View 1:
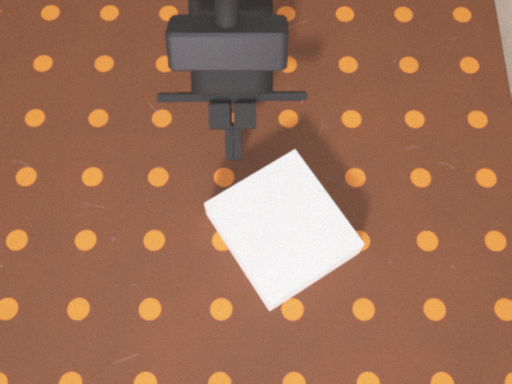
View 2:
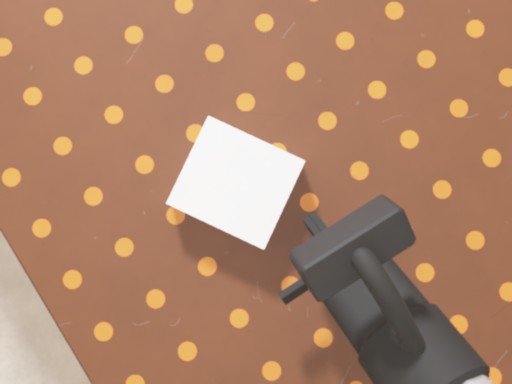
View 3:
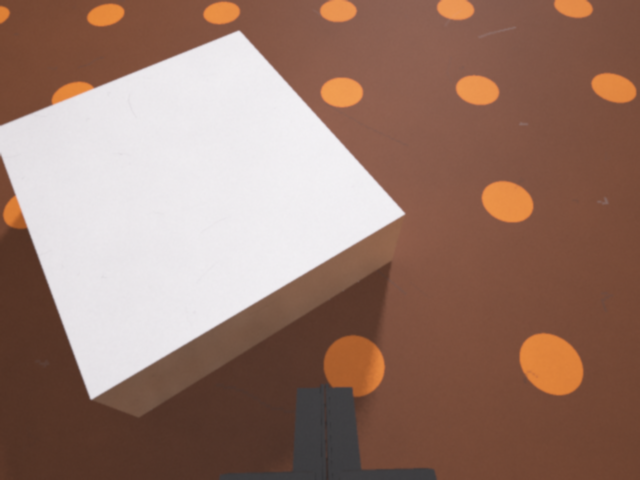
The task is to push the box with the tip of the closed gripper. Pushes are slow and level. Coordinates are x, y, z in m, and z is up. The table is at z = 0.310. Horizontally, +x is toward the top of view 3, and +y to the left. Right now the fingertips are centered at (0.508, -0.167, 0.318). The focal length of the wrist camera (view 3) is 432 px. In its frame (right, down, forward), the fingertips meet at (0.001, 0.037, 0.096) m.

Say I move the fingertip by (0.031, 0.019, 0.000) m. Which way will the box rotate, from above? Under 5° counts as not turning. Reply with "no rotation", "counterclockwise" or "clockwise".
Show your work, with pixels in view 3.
The push goes from (325, 409) to (249, 282).
In view 3, it goes mostly up.
The center of mass is at (196, 196). Projected to the push's height, it's at (199, 204).
The push's line passes through the center of mass.
Pushing up, through the center of mass, slides it with almost no turn.
Answer: no rotation
